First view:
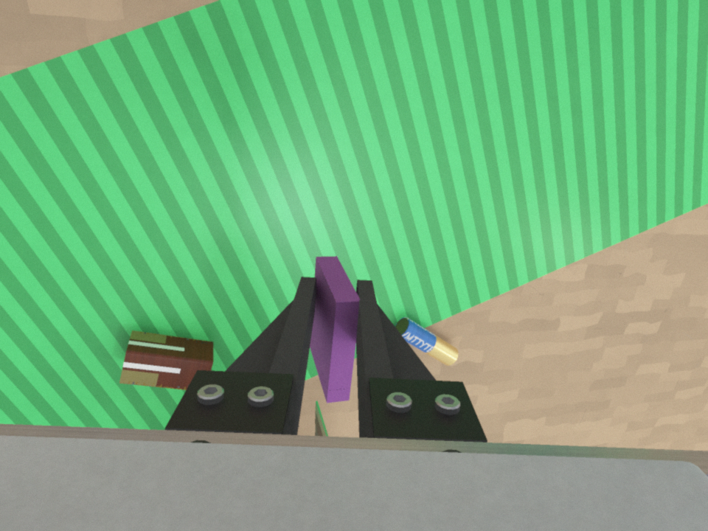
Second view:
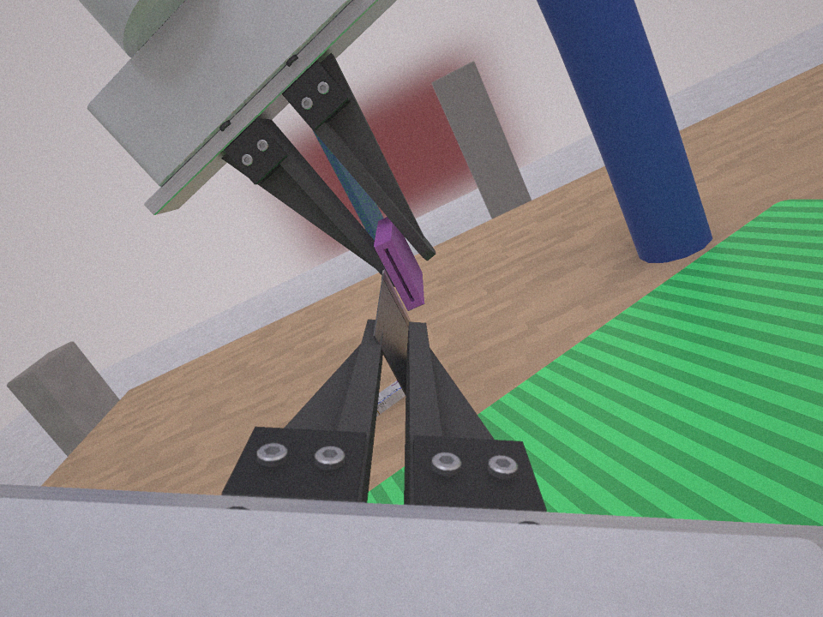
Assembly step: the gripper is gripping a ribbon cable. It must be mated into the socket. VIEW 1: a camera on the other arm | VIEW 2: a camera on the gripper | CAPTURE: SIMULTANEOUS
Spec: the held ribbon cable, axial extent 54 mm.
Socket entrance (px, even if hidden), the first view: (327, 372)
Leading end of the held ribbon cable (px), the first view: (322, 421)
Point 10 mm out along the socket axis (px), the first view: (325, 396)
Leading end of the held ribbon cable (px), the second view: (398, 298)
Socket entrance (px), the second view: (399, 276)
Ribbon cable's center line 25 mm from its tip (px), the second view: (397, 327)
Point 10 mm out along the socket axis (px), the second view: (399, 286)
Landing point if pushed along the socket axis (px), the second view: (399, 276)
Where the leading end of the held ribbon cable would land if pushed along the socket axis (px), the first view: (327, 372)
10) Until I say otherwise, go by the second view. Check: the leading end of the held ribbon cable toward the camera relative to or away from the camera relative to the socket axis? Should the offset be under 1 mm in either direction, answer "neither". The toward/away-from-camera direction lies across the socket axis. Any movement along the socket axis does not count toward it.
neither
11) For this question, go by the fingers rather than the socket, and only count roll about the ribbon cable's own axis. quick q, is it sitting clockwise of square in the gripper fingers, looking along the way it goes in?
no
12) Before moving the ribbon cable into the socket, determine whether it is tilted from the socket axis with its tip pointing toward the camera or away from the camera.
Away
